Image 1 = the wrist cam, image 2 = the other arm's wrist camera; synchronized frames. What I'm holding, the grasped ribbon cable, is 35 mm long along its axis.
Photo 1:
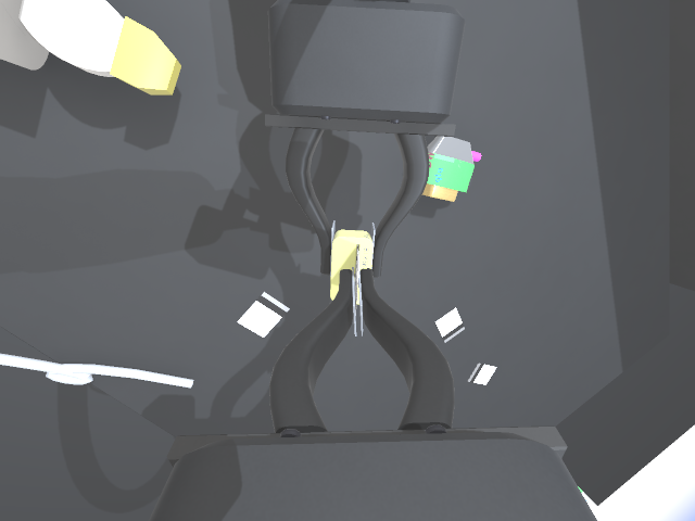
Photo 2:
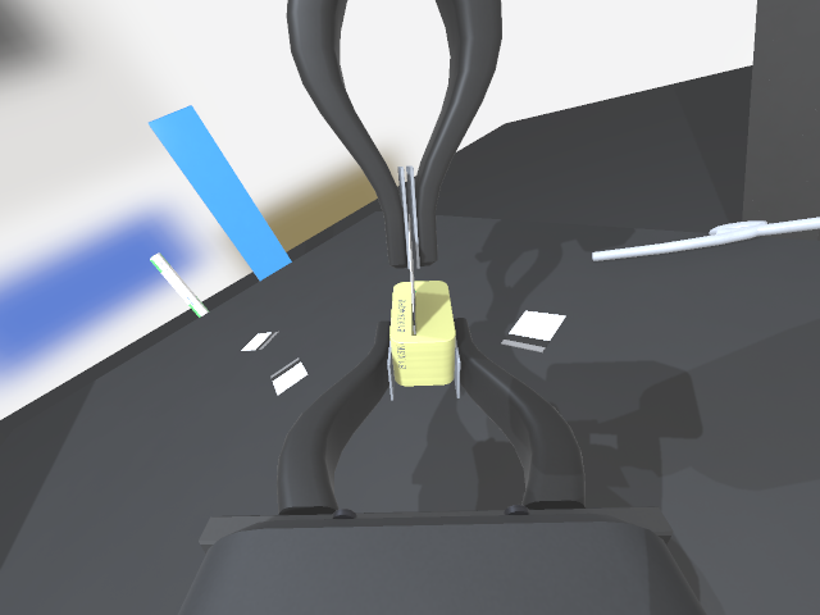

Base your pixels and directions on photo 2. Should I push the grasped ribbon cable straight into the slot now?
Yes. It's lined up and straight, so slide it straight in.
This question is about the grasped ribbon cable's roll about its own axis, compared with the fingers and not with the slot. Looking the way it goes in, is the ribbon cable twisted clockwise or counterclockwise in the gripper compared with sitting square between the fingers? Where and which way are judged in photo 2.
It's twisted clockwise in the gripper.
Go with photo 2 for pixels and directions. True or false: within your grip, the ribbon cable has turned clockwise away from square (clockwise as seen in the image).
True
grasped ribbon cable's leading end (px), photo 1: (356, 268)
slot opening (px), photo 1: (356, 268)
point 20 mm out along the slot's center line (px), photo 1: (357, 280)
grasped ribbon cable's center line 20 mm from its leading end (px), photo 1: (356, 280)
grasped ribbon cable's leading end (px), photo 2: (414, 311)
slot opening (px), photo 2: (413, 311)
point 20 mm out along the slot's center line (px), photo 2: (411, 265)
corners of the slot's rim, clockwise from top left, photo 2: (411, 291), (415, 291), (416, 335), (412, 335)
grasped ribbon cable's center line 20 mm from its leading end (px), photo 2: (411, 265)
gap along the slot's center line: 0 mm
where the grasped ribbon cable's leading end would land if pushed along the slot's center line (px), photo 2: (414, 311)
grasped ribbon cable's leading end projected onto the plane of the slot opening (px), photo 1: (356, 268)
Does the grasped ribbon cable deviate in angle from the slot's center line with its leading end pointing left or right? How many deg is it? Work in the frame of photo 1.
0°
